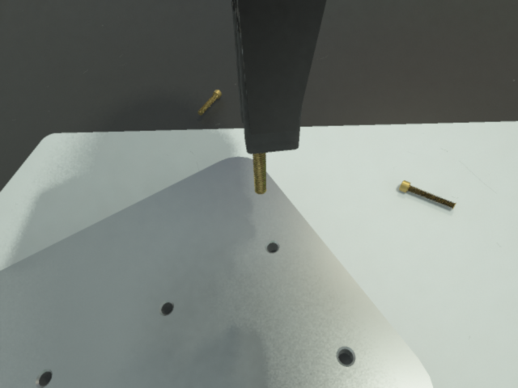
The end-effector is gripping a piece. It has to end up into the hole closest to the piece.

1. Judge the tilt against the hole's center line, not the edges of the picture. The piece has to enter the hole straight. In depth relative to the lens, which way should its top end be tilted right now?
Toward the lens
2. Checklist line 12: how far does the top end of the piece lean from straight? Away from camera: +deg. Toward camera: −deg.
4°
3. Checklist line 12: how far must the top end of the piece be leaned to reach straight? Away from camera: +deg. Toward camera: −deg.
-4°
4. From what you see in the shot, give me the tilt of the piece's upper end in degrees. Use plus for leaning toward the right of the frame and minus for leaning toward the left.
9°
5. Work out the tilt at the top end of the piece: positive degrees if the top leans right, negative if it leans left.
+9°
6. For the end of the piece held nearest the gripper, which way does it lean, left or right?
right
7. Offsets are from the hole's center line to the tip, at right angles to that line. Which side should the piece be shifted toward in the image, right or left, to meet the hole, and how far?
Left, 1.0 mm
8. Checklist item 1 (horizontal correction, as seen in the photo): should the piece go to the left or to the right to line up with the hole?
Left
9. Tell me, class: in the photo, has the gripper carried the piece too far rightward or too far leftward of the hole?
It has carried it too far rightward.
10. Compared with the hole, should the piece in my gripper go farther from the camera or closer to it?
It should go farther from the camera.
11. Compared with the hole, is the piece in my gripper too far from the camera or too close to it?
It's too close to the camera.
